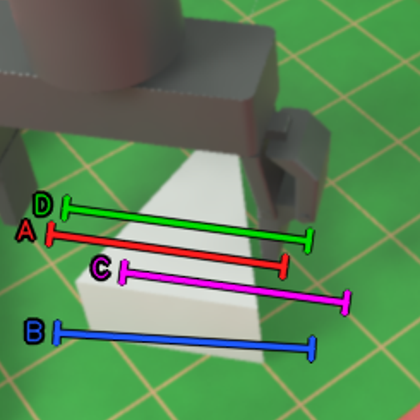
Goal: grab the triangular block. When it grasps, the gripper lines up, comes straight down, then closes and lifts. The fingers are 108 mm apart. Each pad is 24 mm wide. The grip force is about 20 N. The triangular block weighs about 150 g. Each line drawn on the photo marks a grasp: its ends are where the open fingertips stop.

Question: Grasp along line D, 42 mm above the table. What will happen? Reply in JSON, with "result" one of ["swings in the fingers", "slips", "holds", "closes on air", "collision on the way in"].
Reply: {"result": "closes on air"}
